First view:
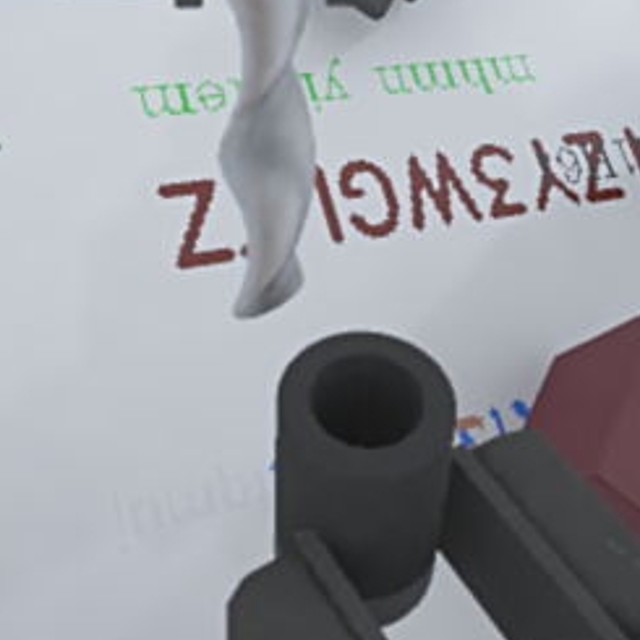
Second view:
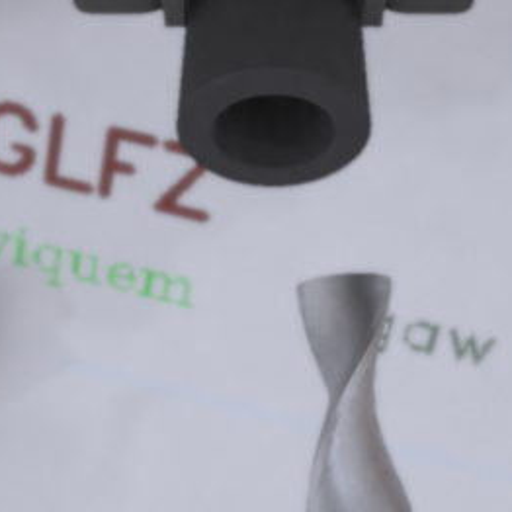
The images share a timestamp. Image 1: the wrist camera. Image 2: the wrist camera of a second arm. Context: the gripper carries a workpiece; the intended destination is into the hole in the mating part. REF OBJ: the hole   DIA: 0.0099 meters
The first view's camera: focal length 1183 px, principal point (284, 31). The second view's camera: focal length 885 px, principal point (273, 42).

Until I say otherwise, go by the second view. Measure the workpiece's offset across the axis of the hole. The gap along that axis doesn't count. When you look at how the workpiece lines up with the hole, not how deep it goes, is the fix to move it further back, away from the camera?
No
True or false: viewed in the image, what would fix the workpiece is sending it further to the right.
False
